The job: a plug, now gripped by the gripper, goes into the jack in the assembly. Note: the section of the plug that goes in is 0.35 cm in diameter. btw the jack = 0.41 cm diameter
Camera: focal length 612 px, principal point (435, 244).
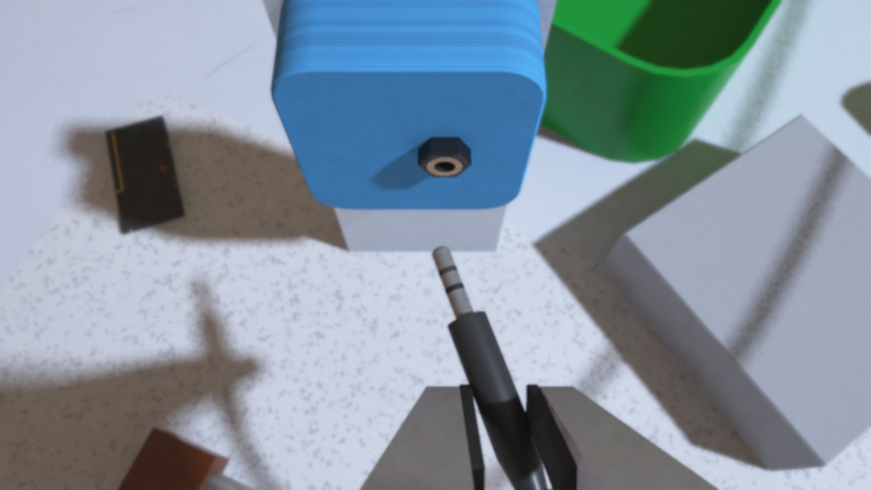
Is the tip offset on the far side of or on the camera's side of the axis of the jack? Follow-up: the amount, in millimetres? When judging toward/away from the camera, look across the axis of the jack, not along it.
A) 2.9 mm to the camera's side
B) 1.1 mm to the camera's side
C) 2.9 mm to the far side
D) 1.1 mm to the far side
C
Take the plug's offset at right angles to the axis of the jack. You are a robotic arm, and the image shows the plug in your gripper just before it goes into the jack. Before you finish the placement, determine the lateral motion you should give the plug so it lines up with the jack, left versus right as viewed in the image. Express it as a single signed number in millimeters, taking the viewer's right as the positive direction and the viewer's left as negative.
+1.0 mm
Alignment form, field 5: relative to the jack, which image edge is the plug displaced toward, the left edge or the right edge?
Left edge
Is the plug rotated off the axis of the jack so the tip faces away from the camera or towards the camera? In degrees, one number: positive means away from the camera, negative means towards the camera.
-1.7
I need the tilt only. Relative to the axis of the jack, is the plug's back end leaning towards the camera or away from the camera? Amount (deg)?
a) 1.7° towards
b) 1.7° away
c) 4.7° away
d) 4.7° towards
b
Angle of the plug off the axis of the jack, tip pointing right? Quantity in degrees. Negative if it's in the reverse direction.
-19.7
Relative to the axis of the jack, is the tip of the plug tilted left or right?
left
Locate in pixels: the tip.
(439, 249)
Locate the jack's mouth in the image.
(444, 166)
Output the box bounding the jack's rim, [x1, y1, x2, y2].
[433, 161, 455, 172]
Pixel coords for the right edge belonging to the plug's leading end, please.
(445, 247)
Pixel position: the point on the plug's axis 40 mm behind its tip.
(523, 467)
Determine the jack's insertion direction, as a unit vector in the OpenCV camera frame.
[0.00, -0.92, 0.39]
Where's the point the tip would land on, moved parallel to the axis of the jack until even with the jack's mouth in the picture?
(439, 174)
